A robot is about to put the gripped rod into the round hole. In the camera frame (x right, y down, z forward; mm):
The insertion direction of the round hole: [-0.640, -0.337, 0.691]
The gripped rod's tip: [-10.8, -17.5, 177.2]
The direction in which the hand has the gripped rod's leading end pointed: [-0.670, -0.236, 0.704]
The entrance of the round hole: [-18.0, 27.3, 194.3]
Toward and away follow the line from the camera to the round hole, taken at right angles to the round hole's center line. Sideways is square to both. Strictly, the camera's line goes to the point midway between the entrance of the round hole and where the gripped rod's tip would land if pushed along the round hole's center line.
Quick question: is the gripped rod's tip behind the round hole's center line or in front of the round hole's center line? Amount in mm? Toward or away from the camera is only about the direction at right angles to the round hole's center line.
In front, 26.1 mm

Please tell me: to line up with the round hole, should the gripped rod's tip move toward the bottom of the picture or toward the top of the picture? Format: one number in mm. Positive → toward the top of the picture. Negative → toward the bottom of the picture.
-40.9

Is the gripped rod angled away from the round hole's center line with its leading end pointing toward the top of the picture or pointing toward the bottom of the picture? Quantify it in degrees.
Down, 6°
